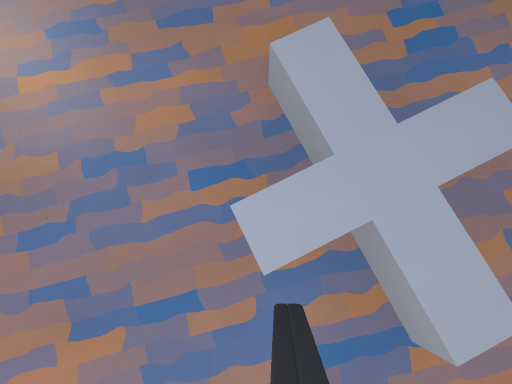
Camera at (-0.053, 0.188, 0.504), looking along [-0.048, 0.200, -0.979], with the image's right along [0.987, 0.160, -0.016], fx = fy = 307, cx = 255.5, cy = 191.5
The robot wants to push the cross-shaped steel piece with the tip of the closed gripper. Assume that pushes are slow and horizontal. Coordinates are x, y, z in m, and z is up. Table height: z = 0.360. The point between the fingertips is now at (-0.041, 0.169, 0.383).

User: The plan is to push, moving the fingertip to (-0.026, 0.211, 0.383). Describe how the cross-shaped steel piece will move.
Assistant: It slides, and turns clockwise by about 10° (seen from above).

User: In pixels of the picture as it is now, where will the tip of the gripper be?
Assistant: (338, 208)

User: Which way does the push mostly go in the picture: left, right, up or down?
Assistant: up
